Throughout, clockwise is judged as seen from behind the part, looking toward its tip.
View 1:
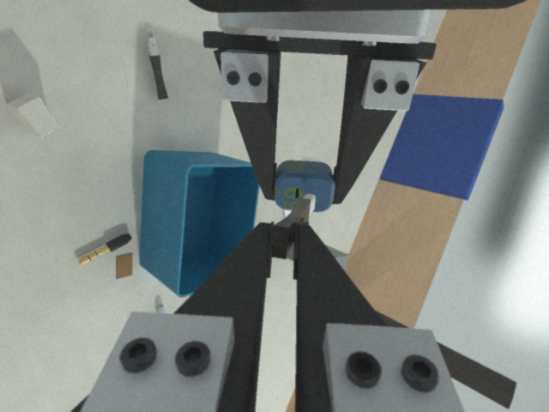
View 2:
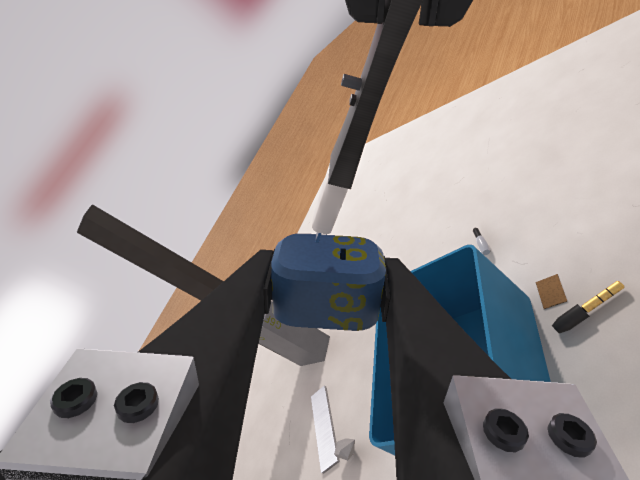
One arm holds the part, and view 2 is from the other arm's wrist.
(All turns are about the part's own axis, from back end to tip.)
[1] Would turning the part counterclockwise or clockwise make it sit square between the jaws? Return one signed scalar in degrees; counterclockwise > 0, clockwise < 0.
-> +2
